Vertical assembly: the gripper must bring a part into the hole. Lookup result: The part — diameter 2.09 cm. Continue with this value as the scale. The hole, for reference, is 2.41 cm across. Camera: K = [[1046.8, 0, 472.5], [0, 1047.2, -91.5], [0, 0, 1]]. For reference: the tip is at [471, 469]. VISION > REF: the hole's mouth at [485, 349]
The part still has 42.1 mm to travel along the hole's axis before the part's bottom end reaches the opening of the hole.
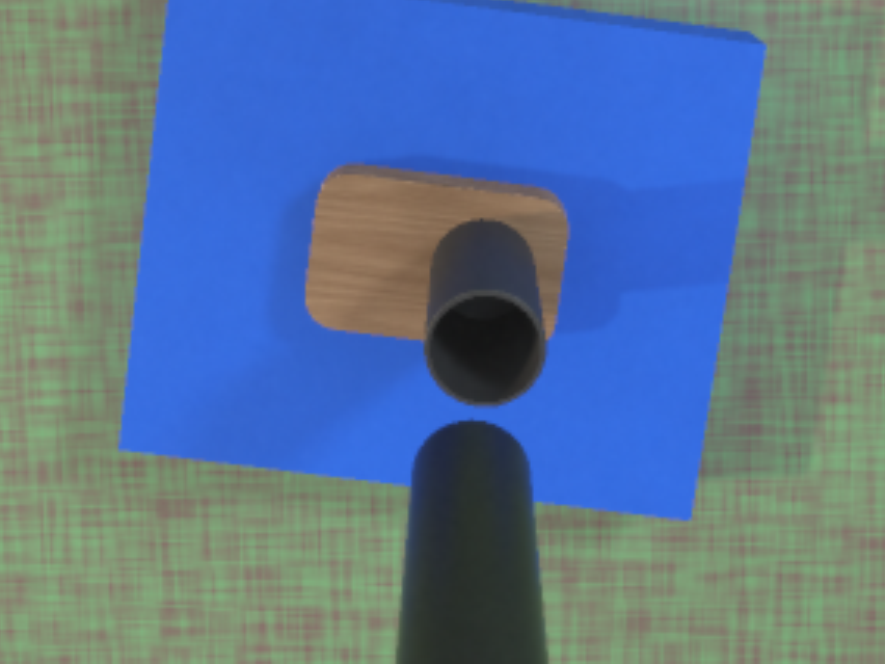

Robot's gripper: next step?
Move the part 3 mm right. Then slide it straight in.
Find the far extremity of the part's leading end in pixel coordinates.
[472, 515]
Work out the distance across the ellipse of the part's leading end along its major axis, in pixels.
95
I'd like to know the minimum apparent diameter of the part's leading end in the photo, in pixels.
90
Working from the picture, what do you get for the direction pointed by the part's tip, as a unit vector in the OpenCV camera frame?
[0.00, -0.09, 1.00]
